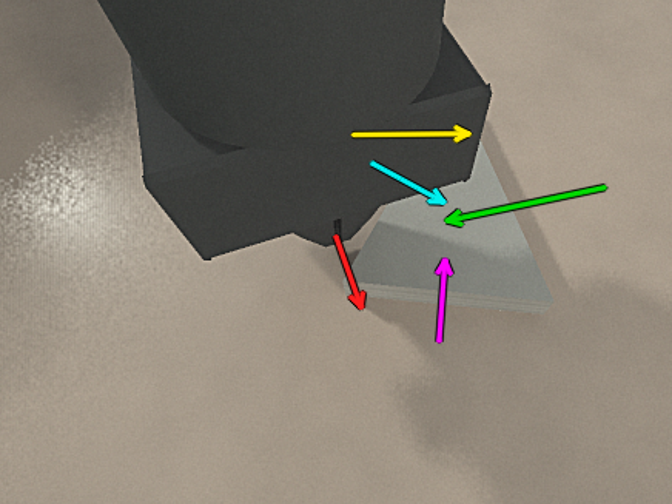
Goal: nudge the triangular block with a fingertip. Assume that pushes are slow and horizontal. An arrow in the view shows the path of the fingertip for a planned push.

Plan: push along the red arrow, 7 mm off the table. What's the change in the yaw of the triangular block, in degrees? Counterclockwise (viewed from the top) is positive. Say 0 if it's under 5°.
16
